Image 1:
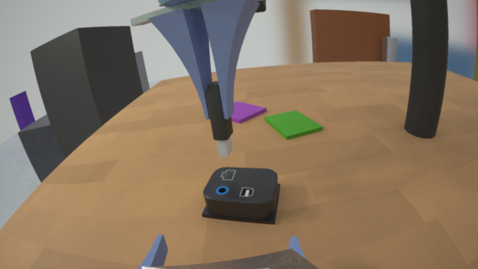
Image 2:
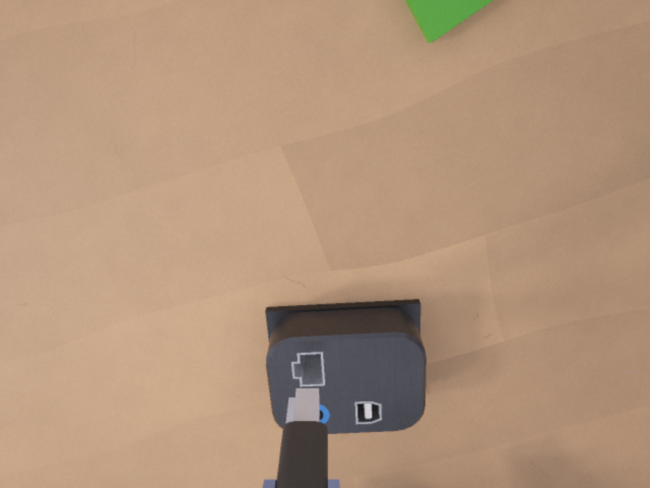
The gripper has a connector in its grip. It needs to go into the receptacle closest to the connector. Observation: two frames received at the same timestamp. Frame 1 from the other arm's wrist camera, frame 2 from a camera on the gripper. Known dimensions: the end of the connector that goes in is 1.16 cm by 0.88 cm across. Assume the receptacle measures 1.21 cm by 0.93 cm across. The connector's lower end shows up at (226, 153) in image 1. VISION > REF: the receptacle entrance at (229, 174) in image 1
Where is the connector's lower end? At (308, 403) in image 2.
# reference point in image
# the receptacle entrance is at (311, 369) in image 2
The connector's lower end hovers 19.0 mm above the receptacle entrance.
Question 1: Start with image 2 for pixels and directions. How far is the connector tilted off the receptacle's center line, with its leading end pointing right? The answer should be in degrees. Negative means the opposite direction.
0
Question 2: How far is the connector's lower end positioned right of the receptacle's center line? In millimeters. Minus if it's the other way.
-0.4
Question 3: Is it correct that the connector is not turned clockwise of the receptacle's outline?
No
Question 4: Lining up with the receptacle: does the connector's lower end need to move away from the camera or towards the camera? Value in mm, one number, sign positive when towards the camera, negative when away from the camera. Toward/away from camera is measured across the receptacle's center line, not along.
-2.1
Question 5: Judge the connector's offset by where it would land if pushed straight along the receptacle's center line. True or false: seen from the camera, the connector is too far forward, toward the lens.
True
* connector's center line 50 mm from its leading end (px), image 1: (216, 89)
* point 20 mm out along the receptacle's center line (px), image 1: (225, 153)
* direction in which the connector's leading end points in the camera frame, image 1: [0.12, 0.90, 0.42]
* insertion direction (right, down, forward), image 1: [0.12, 0.90, 0.42]
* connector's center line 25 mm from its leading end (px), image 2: (303, 475)
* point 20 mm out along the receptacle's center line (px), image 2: (309, 412)
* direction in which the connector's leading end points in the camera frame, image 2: [0.01, -0.37, 0.93]
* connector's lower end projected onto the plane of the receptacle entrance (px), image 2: (310, 364)
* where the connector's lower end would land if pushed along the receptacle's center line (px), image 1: (229, 173)
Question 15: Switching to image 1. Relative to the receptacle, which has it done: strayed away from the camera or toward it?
away
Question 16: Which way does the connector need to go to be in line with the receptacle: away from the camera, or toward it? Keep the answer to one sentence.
It needs to go toward the camera.
